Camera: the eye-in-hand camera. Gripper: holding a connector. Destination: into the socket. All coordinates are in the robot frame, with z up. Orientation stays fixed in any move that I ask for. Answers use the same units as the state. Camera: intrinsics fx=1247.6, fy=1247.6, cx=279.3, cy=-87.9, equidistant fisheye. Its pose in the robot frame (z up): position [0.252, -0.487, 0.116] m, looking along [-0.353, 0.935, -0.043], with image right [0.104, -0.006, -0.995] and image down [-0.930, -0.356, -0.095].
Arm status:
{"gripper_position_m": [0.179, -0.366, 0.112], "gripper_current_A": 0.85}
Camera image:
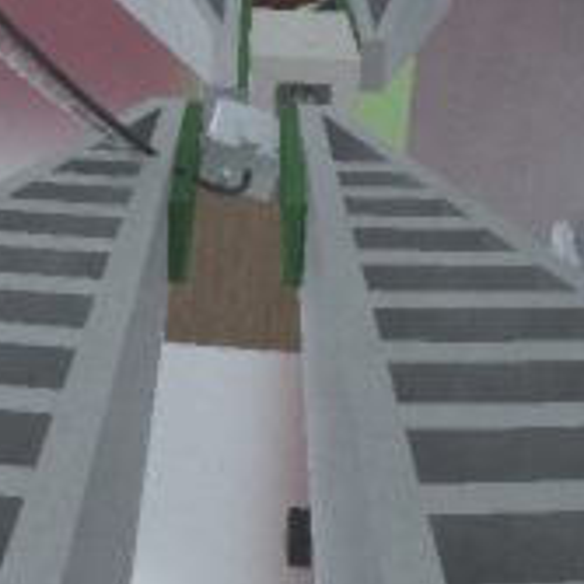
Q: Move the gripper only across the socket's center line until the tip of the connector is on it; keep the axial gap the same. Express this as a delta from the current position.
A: [0.000, 0.000, -0.008]
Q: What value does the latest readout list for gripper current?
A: 0.85 A
